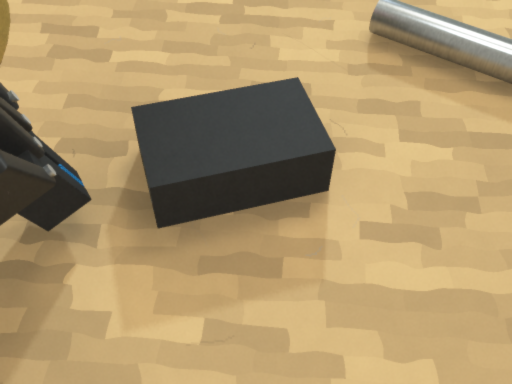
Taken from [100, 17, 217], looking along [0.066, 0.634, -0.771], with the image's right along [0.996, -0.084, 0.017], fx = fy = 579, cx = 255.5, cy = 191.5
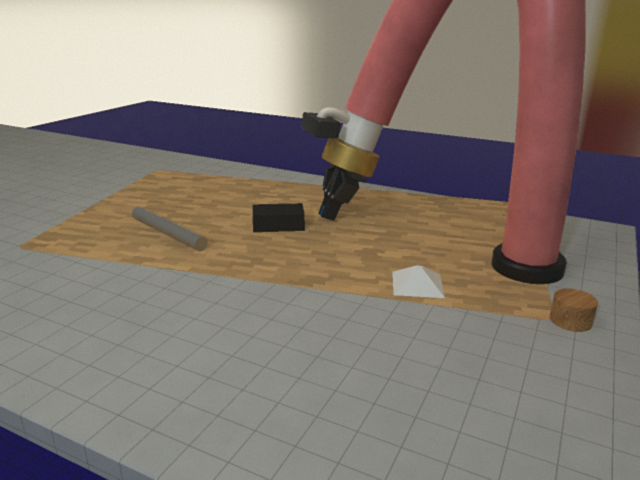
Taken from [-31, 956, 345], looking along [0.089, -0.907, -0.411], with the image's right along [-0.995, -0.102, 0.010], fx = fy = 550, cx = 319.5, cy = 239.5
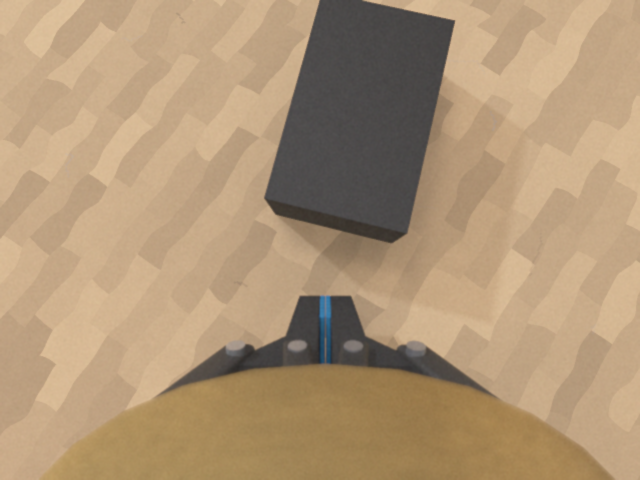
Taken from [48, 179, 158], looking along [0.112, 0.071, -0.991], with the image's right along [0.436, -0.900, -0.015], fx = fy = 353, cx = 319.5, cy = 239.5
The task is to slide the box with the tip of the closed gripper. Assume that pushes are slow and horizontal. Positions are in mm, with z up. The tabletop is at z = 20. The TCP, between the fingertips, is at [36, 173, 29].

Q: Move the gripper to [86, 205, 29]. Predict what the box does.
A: It slides, and turns clockwise by about 15° (seen from above).
